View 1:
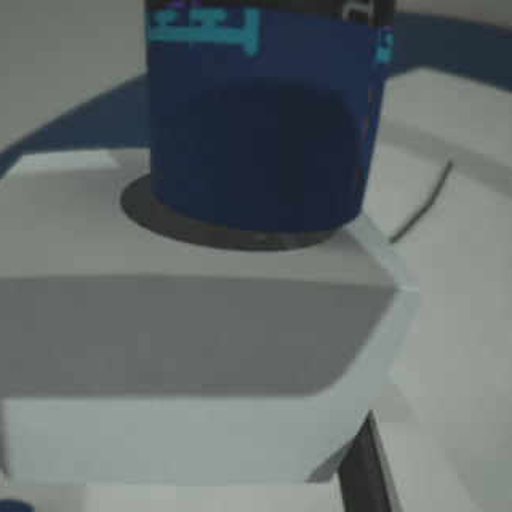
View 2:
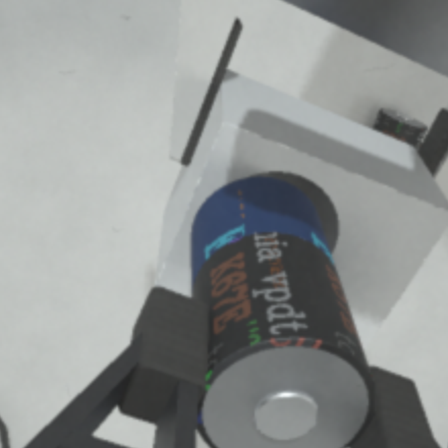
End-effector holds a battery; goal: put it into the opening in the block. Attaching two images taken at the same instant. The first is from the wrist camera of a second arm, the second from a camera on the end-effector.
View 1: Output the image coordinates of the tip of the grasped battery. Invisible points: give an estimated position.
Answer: (257, 188)
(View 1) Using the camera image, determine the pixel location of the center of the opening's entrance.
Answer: (231, 198)
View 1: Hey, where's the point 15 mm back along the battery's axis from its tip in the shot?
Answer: (266, 69)
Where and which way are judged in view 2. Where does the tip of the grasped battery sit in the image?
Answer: (255, 236)
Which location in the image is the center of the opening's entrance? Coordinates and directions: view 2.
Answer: (272, 233)
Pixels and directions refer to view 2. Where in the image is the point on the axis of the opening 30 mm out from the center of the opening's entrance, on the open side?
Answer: (285, 320)
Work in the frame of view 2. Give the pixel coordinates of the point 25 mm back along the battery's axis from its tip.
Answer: (267, 308)
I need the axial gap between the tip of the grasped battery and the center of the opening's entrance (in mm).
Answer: 1
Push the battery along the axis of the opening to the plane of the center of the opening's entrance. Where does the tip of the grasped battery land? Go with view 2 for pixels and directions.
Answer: (255, 233)
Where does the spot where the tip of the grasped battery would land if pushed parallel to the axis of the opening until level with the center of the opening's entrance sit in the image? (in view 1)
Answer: (256, 196)
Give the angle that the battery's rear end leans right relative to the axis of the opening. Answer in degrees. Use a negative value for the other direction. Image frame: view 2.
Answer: 2
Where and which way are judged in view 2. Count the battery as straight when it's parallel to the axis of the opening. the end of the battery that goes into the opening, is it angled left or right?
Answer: left
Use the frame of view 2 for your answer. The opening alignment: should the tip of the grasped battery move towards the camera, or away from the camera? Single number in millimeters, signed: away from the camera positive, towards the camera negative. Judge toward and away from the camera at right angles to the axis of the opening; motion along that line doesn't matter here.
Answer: 1
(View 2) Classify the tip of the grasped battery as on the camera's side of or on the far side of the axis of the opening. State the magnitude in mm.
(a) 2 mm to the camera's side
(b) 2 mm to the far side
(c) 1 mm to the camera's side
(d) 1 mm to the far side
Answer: c
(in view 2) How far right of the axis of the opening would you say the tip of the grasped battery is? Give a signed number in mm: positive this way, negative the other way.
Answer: -3
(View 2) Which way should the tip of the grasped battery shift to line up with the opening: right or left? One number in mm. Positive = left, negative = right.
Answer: -3
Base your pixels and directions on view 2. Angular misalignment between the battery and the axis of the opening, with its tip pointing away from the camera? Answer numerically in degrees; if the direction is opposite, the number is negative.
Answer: -1
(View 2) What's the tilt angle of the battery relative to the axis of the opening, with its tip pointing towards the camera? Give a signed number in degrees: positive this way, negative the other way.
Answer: 1
